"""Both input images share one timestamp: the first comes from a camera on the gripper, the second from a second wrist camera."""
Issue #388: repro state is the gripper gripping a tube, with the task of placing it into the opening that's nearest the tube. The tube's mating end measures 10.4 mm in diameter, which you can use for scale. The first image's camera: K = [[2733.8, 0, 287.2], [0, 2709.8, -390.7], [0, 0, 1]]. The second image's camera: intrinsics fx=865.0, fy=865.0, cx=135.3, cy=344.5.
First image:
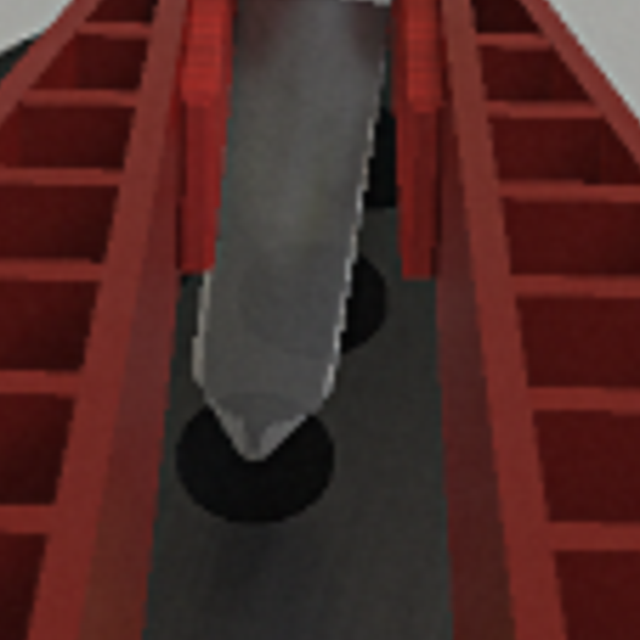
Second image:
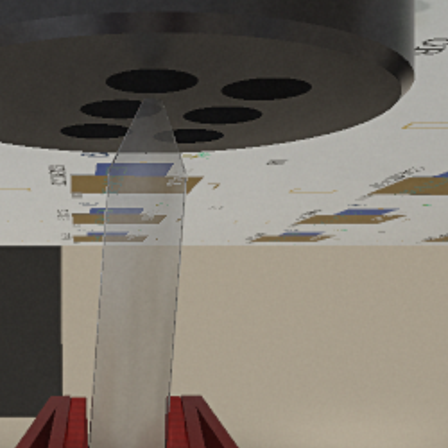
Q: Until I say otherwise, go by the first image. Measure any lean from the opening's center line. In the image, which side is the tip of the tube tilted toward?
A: Left
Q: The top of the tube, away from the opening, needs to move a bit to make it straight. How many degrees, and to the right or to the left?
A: 5° to the left
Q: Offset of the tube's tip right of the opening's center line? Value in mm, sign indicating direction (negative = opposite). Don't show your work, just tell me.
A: 0
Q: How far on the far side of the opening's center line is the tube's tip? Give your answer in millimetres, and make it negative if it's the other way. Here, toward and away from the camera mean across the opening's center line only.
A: -1
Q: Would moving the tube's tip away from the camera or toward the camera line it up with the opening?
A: away
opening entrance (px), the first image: (254, 456)
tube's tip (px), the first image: (253, 445)
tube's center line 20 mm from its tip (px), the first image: (277, 270)
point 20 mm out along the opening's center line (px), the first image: (256, 282)
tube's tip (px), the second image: (153, 101)
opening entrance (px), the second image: (151, 81)
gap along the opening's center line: 3 mm
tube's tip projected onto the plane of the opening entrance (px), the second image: (152, 79)
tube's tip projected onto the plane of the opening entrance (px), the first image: (253, 467)
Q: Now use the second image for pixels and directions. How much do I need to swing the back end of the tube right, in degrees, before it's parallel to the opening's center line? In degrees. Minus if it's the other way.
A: 5
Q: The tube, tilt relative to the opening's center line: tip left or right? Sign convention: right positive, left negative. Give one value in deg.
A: 5
